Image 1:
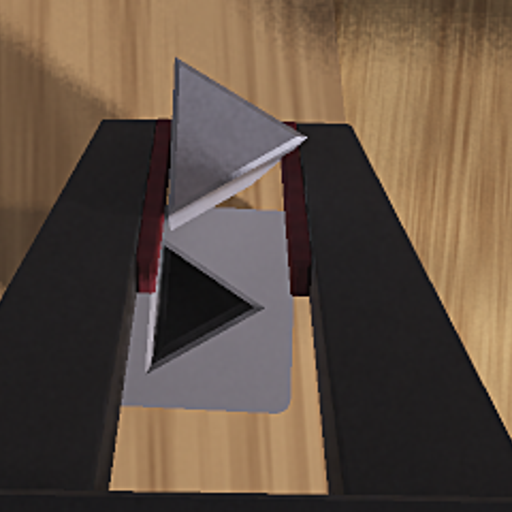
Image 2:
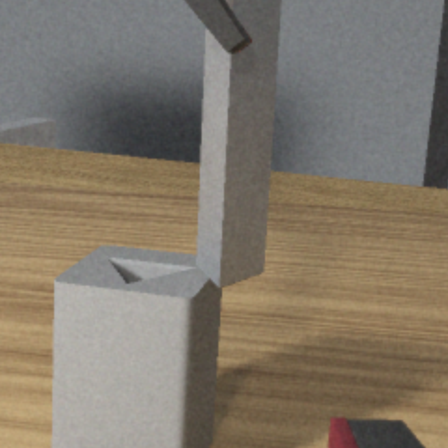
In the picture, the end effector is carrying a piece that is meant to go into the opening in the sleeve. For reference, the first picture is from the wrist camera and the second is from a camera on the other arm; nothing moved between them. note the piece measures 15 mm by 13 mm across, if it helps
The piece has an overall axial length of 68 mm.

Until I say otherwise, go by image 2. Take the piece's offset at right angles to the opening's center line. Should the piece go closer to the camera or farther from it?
Farther

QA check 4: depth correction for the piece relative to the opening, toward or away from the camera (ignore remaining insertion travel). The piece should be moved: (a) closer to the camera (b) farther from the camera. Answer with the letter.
b

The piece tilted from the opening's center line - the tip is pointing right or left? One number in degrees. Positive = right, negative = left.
+1

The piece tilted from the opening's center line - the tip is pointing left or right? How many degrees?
Right, 1°

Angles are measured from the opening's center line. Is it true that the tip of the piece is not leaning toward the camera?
Yes

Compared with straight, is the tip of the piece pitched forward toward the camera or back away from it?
The tip is pitched back away from the camera.

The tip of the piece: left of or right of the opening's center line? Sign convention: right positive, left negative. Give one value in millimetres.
+18

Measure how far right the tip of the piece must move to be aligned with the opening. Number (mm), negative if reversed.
-18
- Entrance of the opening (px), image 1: (188, 304)
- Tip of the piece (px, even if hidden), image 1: (198, 184)
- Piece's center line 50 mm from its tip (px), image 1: (210, 154)
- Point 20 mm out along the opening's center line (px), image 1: (183, 311)
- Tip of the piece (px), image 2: (226, 277)
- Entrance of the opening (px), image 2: (143, 269)
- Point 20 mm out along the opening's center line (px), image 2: (146, 180)
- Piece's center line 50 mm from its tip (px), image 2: (238, 39)
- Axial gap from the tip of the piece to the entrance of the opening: 1 mm
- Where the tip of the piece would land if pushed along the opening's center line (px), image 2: (226, 279)
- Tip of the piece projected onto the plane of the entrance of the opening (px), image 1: (198, 184)

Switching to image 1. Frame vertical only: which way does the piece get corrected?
Toward the bottom

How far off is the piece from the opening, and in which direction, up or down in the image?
19 mm up

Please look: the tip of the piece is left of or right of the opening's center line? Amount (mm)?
Right, 1 mm

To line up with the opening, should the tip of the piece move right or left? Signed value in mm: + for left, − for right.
+1
